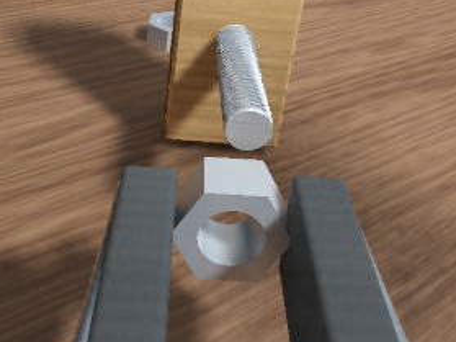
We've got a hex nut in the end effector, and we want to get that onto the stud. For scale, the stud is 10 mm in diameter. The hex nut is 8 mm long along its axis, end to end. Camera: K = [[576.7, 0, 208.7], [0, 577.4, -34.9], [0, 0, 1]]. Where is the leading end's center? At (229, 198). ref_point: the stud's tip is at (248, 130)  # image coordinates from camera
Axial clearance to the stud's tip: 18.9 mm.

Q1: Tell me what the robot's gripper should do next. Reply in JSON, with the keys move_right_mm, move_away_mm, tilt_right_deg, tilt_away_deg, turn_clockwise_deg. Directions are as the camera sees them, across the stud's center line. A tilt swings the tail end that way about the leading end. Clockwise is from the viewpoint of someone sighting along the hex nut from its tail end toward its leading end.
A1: {"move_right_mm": 5.0, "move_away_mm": 1.2, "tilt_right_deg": 2, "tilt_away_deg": 1, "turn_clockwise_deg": 0}
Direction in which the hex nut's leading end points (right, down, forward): [-0.01, -0.32, 0.95]
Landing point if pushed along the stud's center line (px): (222, 129)
